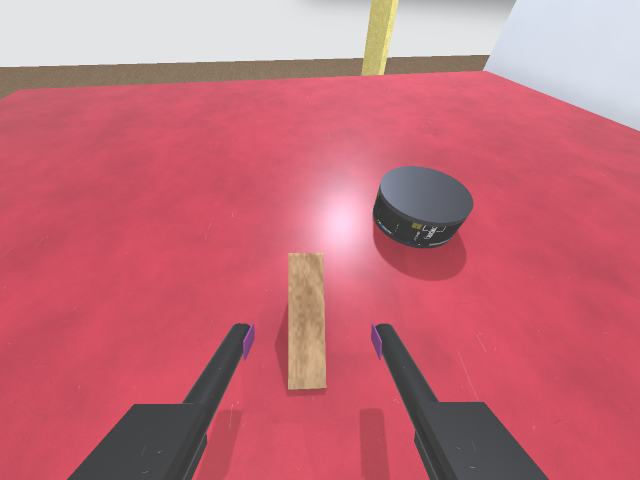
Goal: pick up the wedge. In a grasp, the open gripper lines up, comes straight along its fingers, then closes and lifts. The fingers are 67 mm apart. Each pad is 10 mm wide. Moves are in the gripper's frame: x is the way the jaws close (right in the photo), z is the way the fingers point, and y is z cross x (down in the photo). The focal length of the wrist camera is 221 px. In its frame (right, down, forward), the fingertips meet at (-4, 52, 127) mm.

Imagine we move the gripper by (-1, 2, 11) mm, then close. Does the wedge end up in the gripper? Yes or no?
No

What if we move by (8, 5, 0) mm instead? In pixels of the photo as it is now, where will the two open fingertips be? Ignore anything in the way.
(268, 339) and (383, 339)

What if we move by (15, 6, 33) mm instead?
(287, 311) and (379, 311)

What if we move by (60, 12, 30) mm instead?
(349, 321) and (441, 321)

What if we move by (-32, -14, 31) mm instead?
(219, 286) and (316, 287)

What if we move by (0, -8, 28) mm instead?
(265, 297) and (361, 297)

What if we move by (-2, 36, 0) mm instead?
(252, 385) and (363, 385)
